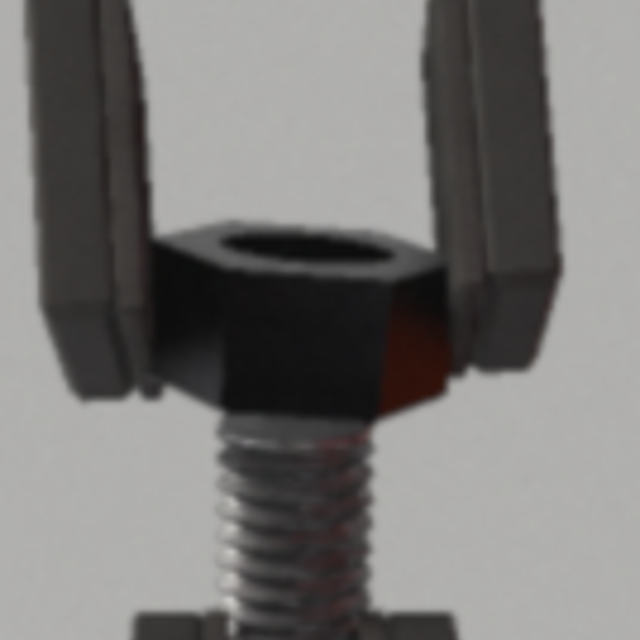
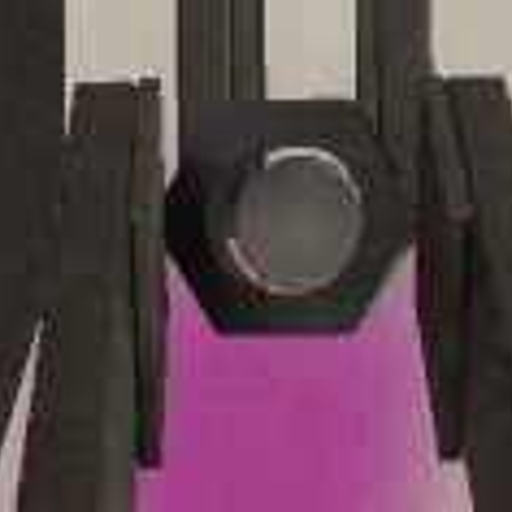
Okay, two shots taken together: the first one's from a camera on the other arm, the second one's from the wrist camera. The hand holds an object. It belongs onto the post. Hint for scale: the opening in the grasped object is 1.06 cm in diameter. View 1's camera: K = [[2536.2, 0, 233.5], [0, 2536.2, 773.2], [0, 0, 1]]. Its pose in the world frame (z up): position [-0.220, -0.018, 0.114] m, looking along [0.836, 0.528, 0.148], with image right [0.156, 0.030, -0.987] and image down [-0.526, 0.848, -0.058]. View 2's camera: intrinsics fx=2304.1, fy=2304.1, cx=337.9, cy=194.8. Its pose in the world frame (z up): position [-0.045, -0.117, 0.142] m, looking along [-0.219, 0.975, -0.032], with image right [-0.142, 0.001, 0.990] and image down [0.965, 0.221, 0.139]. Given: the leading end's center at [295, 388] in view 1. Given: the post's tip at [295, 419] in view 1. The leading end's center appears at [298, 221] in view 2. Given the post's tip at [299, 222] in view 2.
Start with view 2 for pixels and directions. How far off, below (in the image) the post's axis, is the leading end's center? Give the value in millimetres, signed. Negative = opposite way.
0.0

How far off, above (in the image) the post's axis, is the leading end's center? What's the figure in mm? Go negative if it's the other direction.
0.0

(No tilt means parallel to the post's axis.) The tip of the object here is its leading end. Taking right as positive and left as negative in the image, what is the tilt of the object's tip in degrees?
4.1°

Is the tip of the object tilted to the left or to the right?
The tip is tilted to the right.

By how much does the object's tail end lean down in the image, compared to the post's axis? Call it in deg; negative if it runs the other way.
0.2
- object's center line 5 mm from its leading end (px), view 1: [302, 306]
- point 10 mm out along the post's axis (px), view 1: [297, 254]
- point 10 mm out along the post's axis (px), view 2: [292, 217]
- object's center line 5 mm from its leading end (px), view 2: [289, 219]
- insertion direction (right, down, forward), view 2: [0.03, 0.05, 1.00]
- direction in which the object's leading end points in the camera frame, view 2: [0.10, 0.04, 0.99]
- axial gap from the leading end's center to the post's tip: 1.9 mm
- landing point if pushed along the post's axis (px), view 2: [299, 222]
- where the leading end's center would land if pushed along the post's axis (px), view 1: [295, 419]

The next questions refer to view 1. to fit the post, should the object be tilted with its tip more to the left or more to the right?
right

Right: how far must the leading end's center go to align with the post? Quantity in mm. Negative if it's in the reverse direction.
0.0
